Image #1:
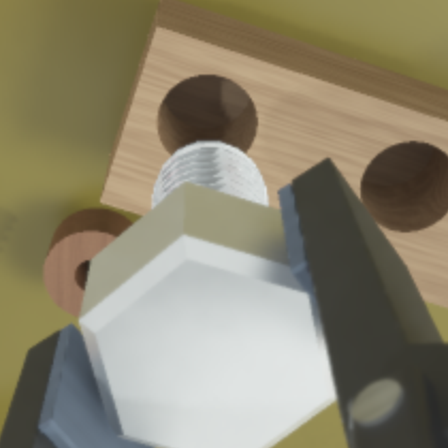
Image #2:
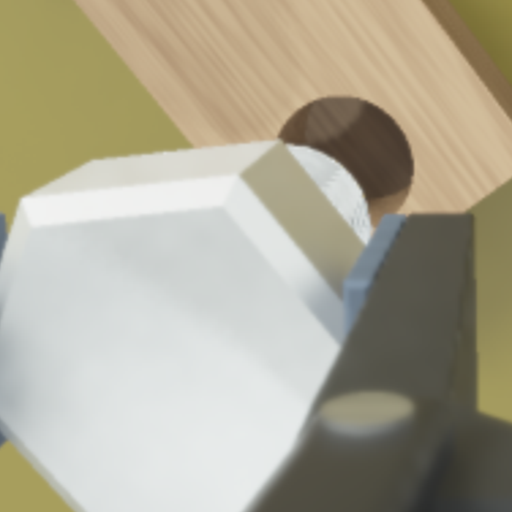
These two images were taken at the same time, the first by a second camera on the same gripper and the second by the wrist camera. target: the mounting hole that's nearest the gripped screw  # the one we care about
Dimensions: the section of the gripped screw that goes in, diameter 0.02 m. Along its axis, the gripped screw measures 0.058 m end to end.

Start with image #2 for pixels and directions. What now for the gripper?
It's lined up and straight, so slide it straight in.
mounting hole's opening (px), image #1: [207, 123]
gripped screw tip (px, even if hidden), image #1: [209, 191]
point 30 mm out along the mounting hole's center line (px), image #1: [208, 177]
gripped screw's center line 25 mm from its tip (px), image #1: [210, 254]
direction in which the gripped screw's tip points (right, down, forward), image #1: [0.00, -0.41, 0.91]
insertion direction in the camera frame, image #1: [0.00, -0.41, 0.91]
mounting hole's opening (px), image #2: [343, 166]
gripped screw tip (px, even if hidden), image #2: [293, 221]
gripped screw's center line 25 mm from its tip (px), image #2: [247, 273]
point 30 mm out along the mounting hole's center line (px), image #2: [306, 208]
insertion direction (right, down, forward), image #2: [0.01, -0.30, 0.95]
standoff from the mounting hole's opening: 37 mm
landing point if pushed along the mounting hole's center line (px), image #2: [341, 166]
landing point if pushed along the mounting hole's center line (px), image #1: [208, 122]

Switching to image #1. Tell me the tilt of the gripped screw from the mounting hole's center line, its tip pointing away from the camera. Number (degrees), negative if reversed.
0
